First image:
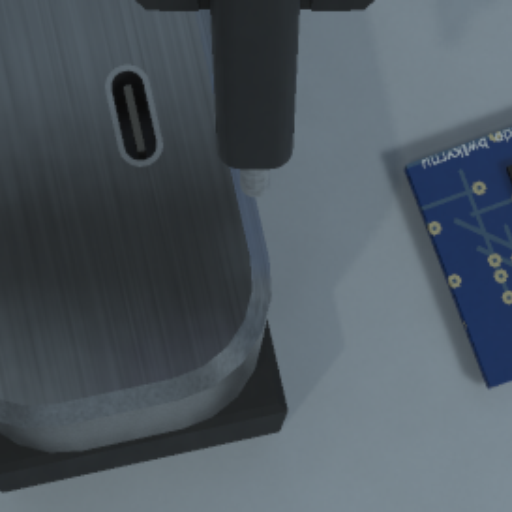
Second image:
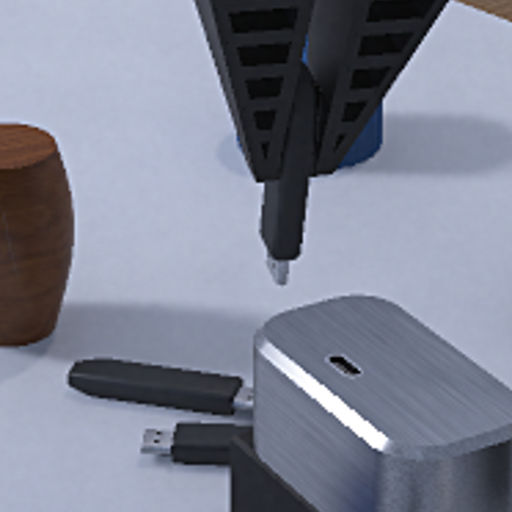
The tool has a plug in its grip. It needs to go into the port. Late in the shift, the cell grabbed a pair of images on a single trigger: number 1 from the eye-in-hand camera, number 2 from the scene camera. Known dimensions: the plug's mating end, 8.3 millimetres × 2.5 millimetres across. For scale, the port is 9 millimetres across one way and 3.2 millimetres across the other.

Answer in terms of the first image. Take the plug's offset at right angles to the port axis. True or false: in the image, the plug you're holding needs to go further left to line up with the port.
True

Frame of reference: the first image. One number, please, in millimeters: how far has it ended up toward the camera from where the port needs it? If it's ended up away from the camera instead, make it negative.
+9 mm

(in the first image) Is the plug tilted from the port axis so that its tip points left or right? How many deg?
1° right

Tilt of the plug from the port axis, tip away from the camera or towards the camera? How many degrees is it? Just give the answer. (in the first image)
12° towards

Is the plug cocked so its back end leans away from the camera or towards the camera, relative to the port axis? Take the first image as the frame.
away

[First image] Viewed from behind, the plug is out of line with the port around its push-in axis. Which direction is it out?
Clockwise

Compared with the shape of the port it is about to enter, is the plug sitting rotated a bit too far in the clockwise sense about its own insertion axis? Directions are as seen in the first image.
Yes
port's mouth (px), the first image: x=134, y=115
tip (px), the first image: x=255, y=154
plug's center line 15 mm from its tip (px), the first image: x=255, y=59
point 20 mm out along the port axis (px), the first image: x=123, y=42
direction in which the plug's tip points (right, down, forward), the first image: [0.00, 0.27, 0.96]
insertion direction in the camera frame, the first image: [-0.03, 0.06, 1.00]
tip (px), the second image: x=276, y=273
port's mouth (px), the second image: x=344, y=365
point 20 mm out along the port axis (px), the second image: x=345, y=274
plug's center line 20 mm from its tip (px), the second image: x=285, y=190
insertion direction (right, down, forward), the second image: [-0.02, 0.87, 0.49]
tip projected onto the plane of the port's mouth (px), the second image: x=276, y=353
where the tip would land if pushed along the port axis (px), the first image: x=249, y=206
